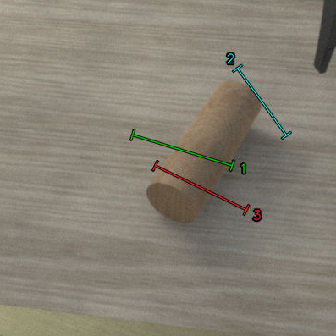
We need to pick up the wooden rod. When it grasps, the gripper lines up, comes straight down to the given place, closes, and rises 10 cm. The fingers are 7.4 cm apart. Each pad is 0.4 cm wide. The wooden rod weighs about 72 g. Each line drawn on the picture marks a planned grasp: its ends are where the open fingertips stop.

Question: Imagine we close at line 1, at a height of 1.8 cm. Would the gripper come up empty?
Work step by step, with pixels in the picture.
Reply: Open fingertips: [132, 134] and [232, 165]
Way in: clear.
The fingers overlap it by 1.9 cm from their tips.
Width at the pads: 3.8 cm
Once gripped, the pads press on it about 10° from head-on.
Weight: about 72 g
Center of mass: [206, 148], 0.9 cm horizontally from the middle of where it's gripped
The pads can hold that.
Answer: No.
